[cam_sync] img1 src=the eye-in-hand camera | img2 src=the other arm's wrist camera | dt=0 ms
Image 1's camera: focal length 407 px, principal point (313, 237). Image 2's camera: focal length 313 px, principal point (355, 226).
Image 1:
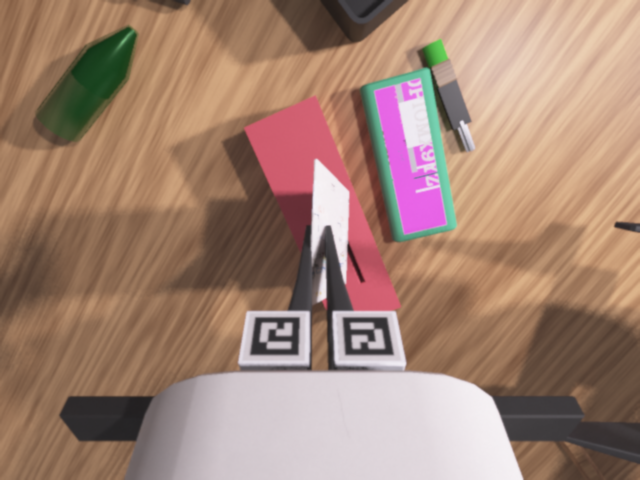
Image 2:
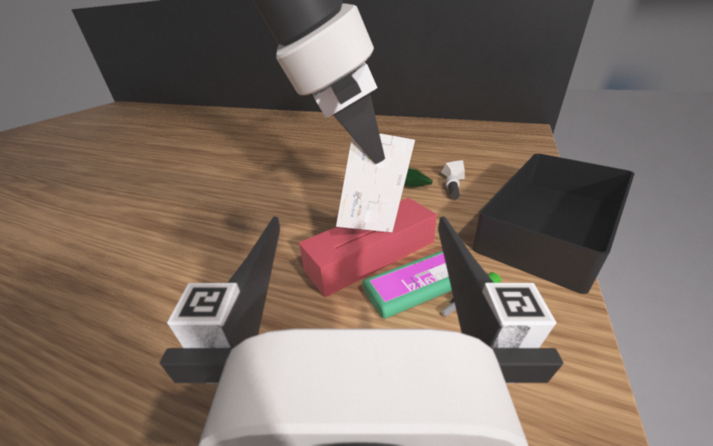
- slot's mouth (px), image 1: (345, 241)
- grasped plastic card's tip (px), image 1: (346, 238)
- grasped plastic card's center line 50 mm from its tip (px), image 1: (330, 235)
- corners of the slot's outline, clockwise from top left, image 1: (324, 199), (329, 197), (365, 282), (360, 283)
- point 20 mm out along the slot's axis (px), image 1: (346, 251)
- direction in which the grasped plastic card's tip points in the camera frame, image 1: [0.22, 0.03, 0.97]
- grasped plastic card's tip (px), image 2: (364, 229)
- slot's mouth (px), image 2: (361, 236)
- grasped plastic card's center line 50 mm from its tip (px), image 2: (375, 176)
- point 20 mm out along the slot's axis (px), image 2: (360, 218)
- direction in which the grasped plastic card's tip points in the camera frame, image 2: [-0.18, 0.92, 0.36]
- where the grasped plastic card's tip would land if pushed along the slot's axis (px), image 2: (365, 235)
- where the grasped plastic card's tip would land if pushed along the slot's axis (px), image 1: (346, 235)
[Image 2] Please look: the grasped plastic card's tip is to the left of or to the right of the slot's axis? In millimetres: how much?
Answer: right, 4 mm
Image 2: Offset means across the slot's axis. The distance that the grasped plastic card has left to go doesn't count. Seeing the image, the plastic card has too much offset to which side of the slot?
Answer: The right
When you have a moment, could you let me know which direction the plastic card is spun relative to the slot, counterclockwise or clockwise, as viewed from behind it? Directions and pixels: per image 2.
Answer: Clockwise
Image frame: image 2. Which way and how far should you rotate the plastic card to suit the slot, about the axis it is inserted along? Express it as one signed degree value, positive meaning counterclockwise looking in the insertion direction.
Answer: +23.3°
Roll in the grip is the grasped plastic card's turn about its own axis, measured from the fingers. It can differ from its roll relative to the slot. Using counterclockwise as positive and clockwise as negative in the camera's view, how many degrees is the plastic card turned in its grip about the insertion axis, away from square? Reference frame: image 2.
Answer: -2.3°
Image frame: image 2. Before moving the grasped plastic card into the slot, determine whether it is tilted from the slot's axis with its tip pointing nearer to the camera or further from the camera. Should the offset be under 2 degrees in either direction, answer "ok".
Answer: nearer
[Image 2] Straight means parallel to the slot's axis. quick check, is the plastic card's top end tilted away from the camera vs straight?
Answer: yes
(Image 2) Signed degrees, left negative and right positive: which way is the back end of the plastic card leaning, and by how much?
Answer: +13.9°
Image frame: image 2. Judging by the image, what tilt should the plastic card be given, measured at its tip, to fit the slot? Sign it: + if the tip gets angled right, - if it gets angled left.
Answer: 13.9°
